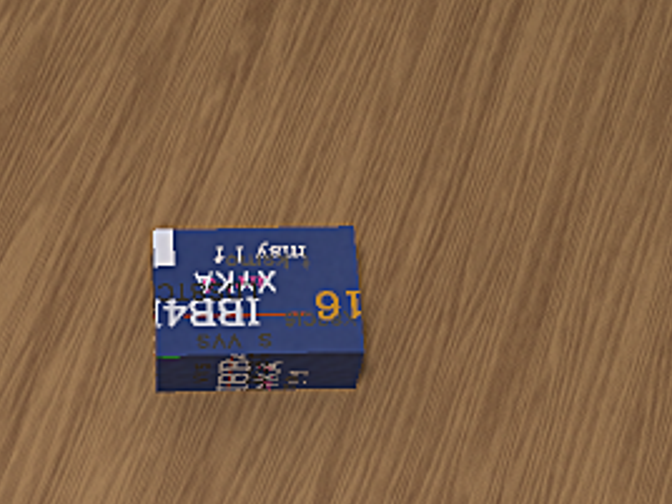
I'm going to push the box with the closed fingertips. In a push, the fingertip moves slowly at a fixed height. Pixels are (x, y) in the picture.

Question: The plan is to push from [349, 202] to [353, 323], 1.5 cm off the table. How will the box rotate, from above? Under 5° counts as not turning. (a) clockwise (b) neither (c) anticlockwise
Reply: a
